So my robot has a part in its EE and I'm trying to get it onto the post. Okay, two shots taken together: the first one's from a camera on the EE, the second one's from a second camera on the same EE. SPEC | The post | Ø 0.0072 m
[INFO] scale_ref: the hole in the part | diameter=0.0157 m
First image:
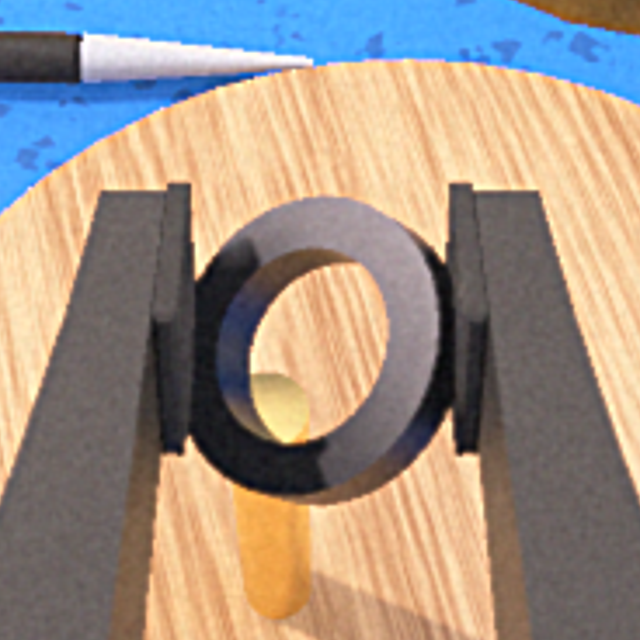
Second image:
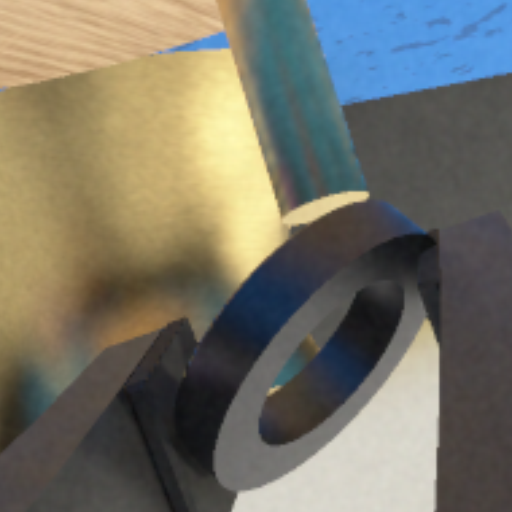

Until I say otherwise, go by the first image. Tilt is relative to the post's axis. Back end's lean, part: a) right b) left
b
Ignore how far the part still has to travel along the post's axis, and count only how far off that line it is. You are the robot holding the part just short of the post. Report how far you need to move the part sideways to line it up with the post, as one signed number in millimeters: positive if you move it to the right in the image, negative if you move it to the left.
-5.4 mm
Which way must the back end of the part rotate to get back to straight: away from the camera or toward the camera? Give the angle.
Away from the camera, 11°
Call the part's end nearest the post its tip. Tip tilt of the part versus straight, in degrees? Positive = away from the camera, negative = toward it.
+11°
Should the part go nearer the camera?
Yes
